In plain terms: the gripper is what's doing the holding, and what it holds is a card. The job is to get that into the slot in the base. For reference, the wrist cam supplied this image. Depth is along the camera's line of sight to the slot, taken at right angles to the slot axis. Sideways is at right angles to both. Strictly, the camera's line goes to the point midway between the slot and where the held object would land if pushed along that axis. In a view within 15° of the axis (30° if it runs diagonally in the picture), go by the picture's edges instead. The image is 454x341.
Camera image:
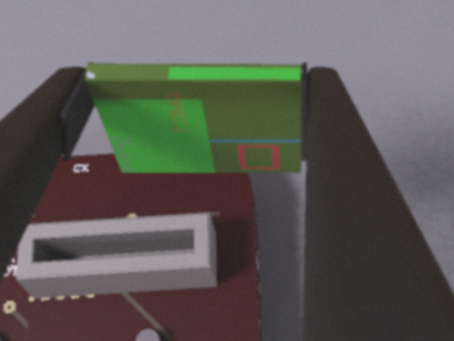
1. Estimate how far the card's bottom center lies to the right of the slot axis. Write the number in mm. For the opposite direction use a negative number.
17.2
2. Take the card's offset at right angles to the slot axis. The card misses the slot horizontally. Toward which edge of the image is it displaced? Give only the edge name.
right
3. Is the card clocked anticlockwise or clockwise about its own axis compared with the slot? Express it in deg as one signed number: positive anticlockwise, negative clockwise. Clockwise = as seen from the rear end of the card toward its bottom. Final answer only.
-4
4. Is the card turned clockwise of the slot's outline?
Yes.
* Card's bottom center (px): [212, 165]
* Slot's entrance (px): [114, 244]
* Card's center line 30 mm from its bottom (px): [195, 78]
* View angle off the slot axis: 17°
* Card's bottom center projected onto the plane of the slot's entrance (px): [228, 234]
